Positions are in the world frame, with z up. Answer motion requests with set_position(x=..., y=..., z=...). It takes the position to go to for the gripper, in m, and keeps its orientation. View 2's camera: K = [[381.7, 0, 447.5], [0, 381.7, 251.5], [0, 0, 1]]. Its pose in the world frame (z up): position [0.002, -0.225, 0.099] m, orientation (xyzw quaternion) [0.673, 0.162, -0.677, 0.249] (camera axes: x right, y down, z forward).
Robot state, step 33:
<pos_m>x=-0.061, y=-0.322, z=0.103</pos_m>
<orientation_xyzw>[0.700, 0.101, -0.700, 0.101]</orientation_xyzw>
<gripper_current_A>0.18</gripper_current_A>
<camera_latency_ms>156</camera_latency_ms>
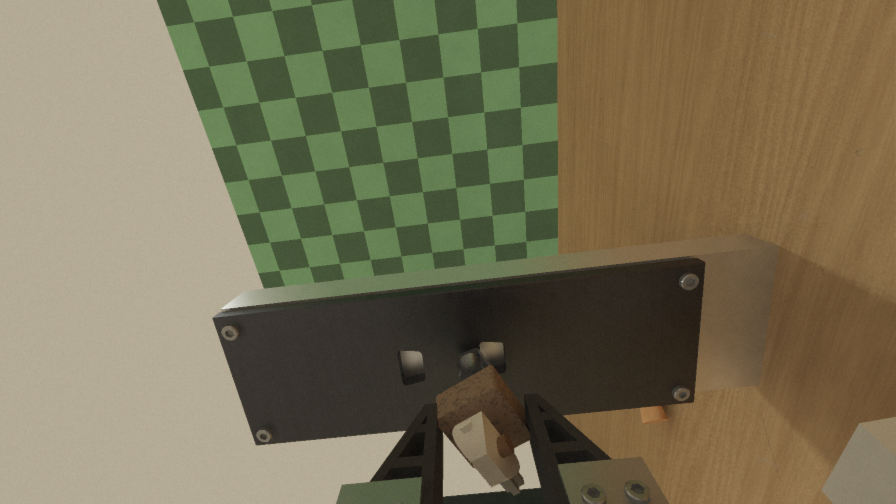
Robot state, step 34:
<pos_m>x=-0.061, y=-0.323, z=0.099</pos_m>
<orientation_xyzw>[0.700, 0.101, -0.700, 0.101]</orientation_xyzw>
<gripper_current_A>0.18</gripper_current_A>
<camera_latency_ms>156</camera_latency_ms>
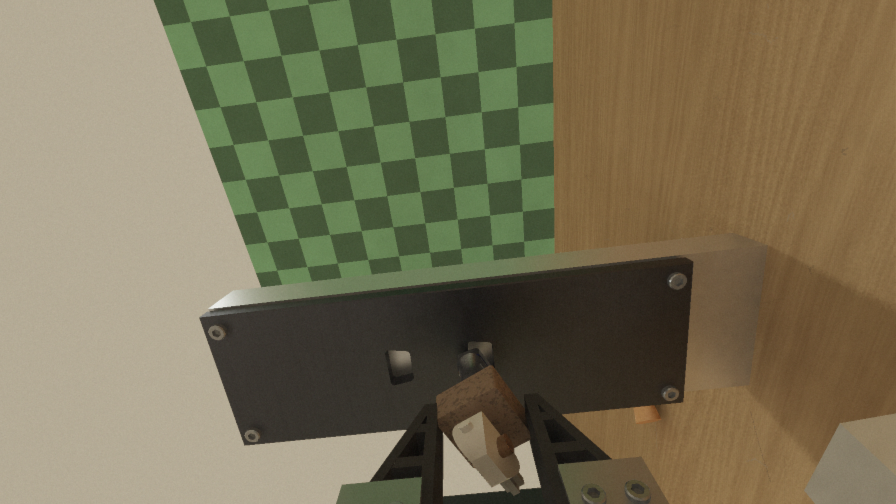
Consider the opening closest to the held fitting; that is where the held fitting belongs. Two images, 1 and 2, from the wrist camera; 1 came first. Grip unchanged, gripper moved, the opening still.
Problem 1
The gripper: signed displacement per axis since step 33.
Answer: x=0.000, y=-0.001, z=-0.004
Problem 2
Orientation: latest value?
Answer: [0.700, 0.101, -0.700, 0.101]
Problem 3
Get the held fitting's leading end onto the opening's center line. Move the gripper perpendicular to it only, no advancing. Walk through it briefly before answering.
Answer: Now at x=-0.061, y=-0.323, z=0.099
Move by x=0.000, y=0.000, z=-0.002
x: -0.061 + 0.000 = -0.061
y: -0.323 + 0.000 = -0.323
z: 0.099 - 0.002 = 0.097
Answer: set_position(x=-0.061, y=-0.323, z=0.097)
